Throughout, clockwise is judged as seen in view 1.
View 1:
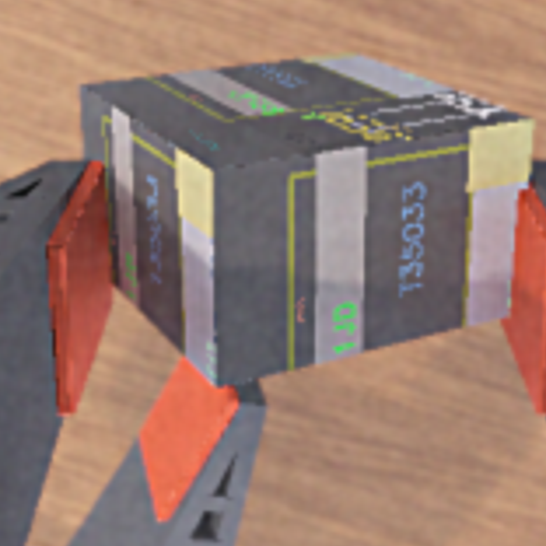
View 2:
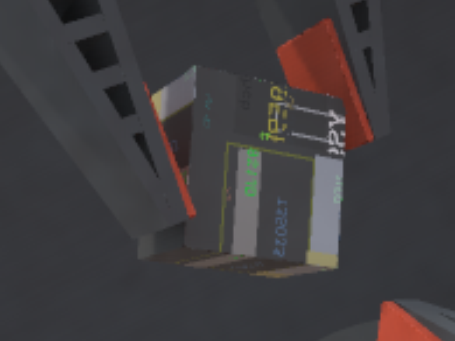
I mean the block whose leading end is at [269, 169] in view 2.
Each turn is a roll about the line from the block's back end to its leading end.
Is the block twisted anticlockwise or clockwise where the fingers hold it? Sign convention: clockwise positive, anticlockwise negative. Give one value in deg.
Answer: -28

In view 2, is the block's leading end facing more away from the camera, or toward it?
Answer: Toward

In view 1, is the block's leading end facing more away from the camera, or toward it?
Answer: Away
